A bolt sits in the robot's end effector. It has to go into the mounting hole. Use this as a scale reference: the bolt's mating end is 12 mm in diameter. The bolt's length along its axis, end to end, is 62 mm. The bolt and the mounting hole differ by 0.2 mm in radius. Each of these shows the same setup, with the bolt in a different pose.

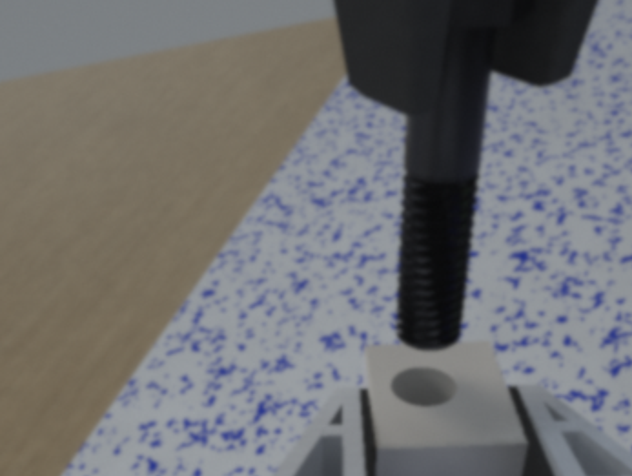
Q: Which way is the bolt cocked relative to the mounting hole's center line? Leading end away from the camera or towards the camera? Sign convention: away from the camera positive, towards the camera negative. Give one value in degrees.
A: 0
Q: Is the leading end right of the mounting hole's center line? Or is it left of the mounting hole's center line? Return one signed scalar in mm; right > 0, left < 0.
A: 0.0
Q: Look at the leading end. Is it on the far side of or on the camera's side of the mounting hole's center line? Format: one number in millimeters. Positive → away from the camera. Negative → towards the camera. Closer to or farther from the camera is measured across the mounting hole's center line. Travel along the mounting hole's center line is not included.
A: 0.0

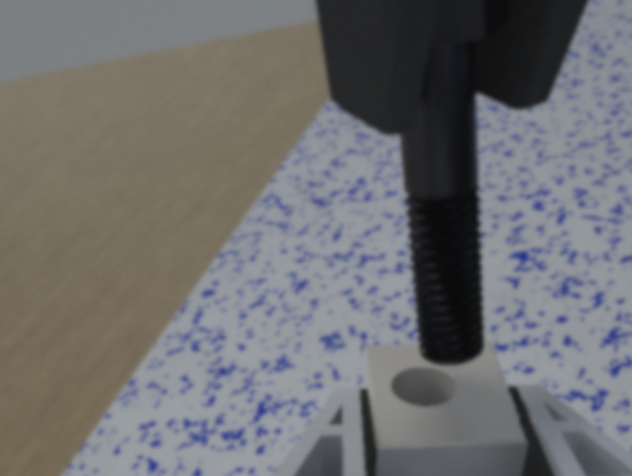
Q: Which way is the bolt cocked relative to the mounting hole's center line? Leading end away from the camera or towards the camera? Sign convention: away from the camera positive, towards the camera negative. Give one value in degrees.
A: -3
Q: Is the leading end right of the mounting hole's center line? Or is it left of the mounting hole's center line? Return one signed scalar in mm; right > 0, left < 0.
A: 4.5
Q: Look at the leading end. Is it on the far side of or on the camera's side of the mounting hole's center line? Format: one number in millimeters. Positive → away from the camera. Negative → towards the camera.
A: -0.2

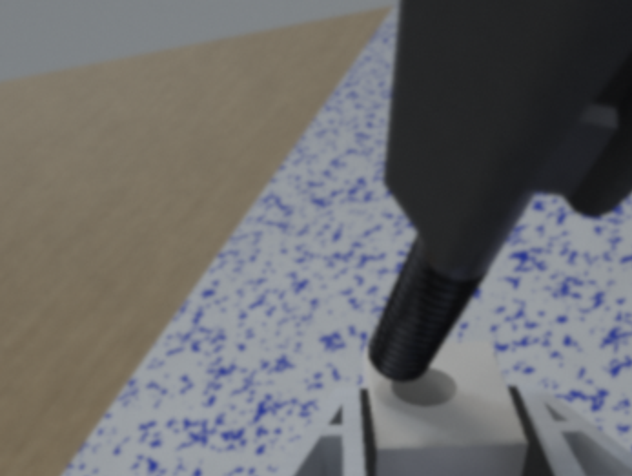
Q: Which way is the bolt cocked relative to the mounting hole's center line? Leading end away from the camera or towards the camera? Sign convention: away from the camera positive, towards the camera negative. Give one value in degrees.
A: 22
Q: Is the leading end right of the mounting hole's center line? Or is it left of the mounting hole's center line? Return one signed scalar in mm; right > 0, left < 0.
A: -5.0
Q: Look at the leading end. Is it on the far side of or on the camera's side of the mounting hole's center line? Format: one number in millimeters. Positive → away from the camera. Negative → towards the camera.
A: -2.9

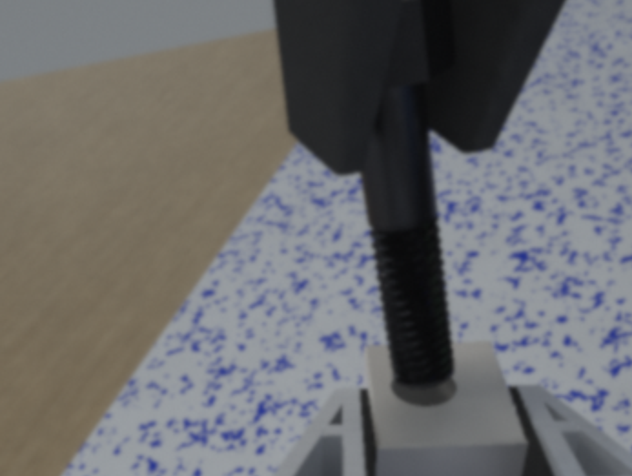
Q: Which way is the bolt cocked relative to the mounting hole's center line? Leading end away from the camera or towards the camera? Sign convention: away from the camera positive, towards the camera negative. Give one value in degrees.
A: -6
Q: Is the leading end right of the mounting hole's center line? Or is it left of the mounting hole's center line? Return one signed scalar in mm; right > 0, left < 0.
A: -0.1

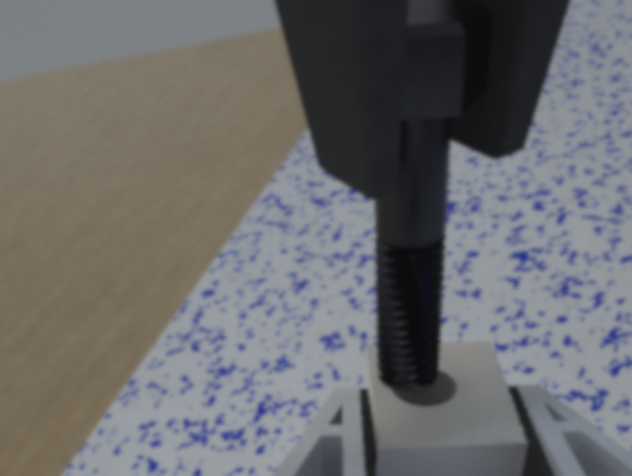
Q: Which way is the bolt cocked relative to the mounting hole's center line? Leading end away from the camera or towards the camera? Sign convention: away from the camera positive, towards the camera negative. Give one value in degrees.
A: 2
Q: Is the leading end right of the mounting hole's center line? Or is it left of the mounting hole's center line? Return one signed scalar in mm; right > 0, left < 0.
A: -3.1
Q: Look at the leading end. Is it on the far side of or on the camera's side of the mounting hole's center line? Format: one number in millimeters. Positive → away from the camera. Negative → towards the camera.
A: 2.7

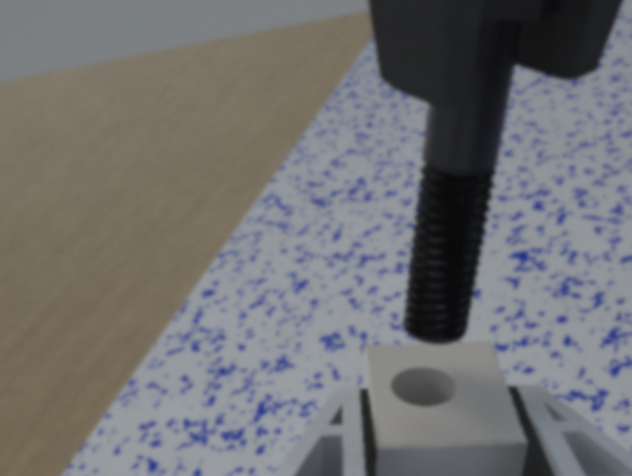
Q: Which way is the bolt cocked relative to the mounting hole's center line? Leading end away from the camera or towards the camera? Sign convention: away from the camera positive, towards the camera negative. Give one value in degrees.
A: -2
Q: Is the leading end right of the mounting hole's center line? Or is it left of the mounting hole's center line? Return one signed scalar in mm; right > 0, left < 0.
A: 1.1
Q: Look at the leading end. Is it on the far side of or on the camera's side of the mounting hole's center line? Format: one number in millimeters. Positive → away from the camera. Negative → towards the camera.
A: 2.0

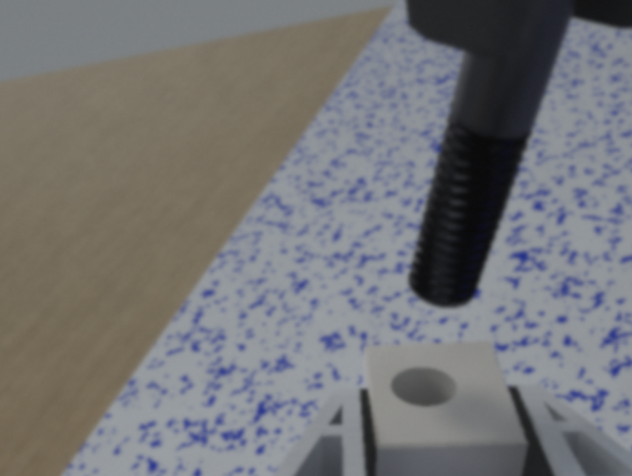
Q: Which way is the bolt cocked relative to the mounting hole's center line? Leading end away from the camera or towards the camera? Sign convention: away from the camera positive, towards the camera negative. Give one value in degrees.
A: 9
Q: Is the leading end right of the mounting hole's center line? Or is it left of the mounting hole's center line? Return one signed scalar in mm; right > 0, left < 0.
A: 1.6
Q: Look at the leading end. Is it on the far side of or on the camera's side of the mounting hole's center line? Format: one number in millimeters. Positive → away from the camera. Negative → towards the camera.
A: -1.9

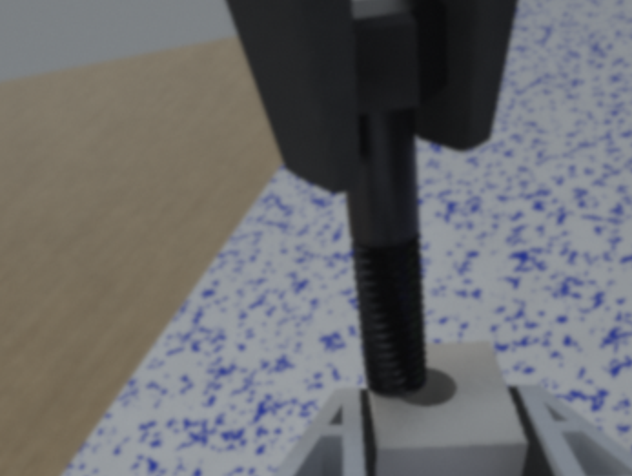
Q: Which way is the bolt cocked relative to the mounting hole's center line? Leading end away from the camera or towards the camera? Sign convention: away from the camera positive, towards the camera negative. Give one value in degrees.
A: -2
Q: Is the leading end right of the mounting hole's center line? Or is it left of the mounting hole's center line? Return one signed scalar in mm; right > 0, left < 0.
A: -5.2
